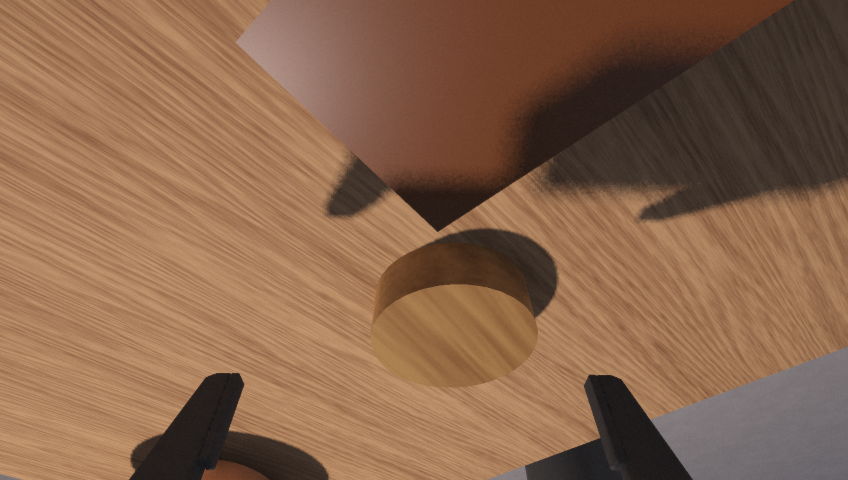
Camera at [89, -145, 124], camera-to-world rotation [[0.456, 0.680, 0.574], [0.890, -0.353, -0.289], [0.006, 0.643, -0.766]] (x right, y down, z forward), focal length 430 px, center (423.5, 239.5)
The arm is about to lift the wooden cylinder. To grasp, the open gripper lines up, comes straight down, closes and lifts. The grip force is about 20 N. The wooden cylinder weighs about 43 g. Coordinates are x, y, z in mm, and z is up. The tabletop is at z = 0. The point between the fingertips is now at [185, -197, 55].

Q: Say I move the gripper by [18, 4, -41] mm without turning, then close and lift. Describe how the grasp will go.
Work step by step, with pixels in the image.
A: Open fingertips: [317, 303] and [575, 305]
Their height above the table: 15 mm
Way in: clear.
The fingers overlap it by 7 mm from their tips.
Width at the pads: 58 mm
Once gripped, the pads press on it about 20° from head-on.
Weight: about 43 g
Center of mass: [452, 320], 14 mm horizontally from the middle of where it's gripped
The pads can hold that.
Answer: It's held firmly, and lifts cleanly.
